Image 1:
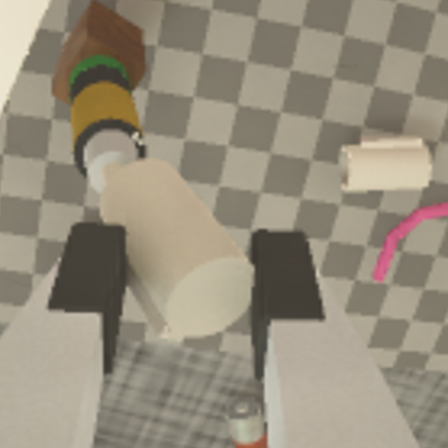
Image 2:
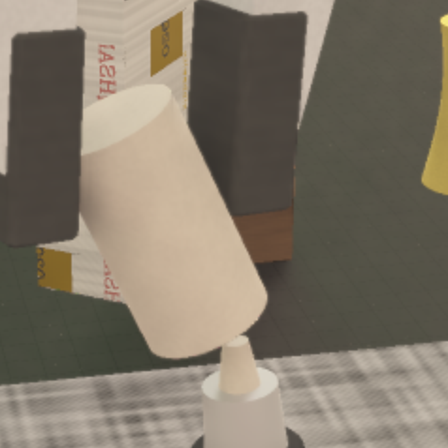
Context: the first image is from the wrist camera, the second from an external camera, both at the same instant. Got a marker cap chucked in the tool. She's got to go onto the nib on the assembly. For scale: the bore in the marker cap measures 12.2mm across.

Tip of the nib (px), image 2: [235, 340]
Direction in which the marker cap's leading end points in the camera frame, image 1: [-0.41, -0.56, 0.72]
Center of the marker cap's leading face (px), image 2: [208, 320]
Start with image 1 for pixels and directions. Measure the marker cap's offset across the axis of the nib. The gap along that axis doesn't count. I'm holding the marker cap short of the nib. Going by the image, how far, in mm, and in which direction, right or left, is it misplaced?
4 mm, right
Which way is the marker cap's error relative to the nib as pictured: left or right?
Right
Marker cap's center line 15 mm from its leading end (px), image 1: [174, 245]
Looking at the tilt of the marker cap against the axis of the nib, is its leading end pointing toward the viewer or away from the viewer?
Toward
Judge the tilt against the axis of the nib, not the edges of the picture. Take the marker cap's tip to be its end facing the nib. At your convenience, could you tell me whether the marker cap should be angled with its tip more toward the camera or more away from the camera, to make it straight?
Away
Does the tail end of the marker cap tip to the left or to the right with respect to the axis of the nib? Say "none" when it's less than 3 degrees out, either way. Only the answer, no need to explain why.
Right
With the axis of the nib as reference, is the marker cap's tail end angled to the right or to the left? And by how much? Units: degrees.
15.0 degrees right
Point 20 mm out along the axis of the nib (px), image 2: [220, 192]
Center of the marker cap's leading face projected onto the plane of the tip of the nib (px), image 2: [211, 353]
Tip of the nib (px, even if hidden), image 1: [116, 189]
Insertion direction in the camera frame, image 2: [0.13, 0.88, 0.45]
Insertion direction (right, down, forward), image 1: [-0.14, -0.49, 0.86]
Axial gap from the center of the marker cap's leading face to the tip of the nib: 4 mm
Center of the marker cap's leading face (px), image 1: [140, 196]
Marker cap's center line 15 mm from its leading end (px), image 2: [157, 219]
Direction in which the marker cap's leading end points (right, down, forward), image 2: [0.43, 0.79, 0.44]
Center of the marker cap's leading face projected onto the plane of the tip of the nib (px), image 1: [137, 184]
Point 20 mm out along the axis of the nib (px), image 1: [125, 246]
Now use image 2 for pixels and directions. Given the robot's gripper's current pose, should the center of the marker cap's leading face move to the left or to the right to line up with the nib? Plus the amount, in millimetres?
3 mm right
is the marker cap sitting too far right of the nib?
no
